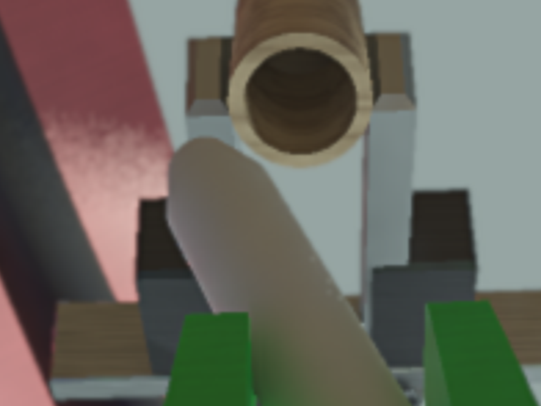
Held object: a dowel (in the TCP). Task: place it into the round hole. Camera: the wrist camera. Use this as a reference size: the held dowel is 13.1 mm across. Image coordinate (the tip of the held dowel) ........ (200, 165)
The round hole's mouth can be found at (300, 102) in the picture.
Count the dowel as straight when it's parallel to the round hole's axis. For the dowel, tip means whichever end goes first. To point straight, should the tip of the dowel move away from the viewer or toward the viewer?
away

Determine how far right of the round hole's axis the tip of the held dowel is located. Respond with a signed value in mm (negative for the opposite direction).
-12.1

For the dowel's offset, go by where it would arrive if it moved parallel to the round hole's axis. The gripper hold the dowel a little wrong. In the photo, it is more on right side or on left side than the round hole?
Left side

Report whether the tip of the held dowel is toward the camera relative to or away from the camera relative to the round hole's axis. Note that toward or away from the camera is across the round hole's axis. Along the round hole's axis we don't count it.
away

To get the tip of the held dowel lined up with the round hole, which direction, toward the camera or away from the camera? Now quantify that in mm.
2.0 mm toward

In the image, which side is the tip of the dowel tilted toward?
Left

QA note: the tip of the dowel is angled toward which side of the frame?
Left

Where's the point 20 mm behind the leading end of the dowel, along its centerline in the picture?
(255, 263)

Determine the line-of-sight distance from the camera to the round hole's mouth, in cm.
18.6 cm

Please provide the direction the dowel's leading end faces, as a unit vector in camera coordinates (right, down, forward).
[-0.36, -0.65, 0.67]

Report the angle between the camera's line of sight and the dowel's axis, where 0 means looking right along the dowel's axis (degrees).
38

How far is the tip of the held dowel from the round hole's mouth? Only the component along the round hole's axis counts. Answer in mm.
15.6 mm

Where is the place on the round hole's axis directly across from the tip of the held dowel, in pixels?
(301, 155)

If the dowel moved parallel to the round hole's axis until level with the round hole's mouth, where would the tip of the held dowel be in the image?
(205, 112)

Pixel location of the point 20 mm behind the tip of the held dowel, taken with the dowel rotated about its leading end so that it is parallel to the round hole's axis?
(191, 247)
